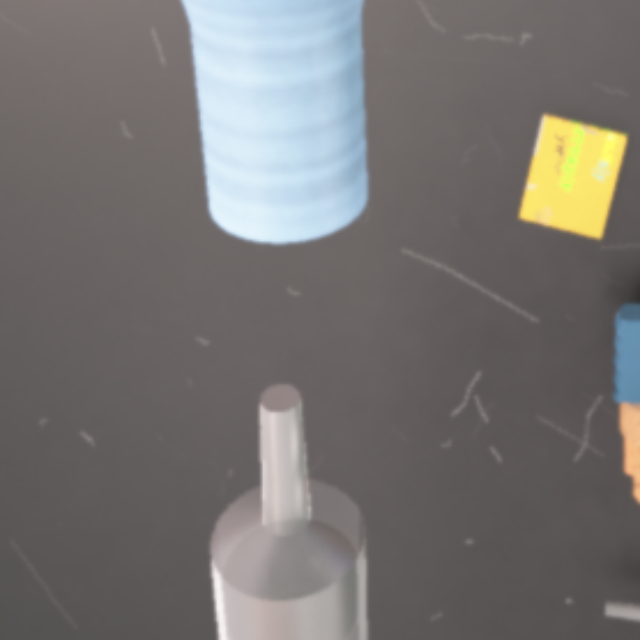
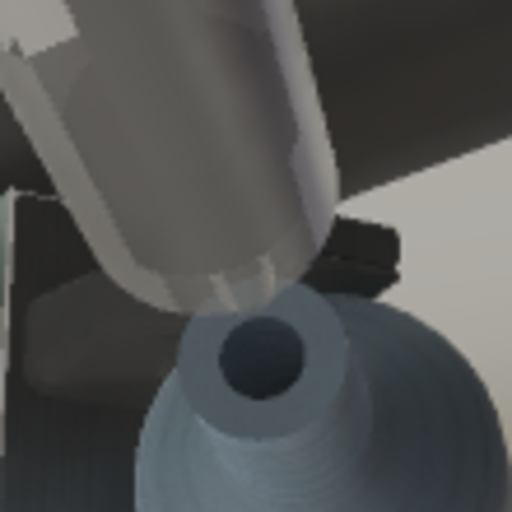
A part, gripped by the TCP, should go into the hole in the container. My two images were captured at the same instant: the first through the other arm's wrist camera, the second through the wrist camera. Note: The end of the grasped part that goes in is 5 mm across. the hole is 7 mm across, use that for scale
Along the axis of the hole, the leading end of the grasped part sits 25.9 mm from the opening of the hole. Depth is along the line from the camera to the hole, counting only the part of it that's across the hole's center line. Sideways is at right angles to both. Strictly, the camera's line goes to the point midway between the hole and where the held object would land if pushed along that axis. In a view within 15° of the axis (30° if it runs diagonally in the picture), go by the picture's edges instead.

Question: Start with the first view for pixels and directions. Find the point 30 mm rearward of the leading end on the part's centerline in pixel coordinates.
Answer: [292, 598]

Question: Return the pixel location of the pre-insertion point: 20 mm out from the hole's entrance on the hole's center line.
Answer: [301, 372]

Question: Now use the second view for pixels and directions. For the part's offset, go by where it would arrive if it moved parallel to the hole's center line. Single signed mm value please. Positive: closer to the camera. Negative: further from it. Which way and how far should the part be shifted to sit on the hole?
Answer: -4

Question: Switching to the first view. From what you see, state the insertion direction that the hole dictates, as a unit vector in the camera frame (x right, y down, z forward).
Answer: [0.04, -0.89, -0.46]

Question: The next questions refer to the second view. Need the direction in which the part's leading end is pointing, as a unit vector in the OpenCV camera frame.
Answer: [0.01, 0.37, 0.93]

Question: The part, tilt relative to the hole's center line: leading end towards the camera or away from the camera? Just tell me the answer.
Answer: away

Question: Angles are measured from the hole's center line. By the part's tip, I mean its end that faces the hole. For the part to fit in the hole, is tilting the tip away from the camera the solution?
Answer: No

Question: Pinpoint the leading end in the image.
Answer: [248, 287]

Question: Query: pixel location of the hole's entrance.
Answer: [262, 357]

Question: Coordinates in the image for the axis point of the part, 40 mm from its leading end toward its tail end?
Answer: [161, 73]

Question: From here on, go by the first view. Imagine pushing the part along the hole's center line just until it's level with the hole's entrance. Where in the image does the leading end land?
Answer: [262, 179]

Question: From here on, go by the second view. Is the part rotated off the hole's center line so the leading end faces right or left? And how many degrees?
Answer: left, 1 degree

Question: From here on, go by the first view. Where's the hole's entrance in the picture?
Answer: [289, 197]

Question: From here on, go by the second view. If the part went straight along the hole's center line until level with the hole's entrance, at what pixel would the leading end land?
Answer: [298, 392]

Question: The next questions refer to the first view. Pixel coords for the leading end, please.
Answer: [280, 398]

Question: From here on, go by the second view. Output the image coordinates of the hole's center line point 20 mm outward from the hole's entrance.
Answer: [221, 276]

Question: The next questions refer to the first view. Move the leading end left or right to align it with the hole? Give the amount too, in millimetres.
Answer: right, 2 mm

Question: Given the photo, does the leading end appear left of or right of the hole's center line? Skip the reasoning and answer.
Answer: left
